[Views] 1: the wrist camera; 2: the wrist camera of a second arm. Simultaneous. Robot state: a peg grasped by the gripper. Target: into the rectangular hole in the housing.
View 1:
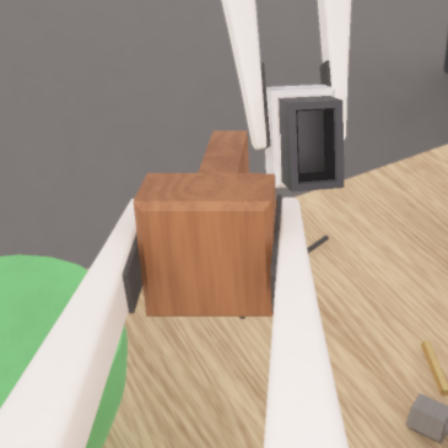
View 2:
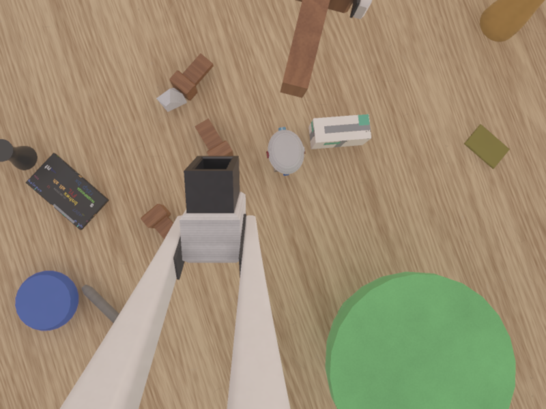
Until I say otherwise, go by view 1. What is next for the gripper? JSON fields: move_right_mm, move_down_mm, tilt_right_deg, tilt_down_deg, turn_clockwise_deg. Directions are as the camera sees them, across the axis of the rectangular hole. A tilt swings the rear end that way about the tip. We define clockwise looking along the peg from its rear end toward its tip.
{"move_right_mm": 20.4, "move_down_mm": 0.2, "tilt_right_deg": 13, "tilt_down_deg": -12, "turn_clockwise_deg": 0}
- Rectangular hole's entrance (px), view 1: [317, 146]
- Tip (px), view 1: [232, 165]
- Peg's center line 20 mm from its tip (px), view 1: [218, 214]
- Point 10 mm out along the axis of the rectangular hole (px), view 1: [329, 154]
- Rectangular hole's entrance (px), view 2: [213, 162]
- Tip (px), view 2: [293, 90]
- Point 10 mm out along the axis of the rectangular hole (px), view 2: [211, 123]
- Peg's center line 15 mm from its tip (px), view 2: [308, 29]
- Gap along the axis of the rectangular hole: 18.2 mm
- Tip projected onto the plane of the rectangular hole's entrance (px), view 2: [292, 163]
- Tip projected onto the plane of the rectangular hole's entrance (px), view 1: [220, 149]
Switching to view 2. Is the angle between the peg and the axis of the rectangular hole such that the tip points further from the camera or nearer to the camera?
Nearer
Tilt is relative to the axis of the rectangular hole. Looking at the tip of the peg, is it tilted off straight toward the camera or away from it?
Toward
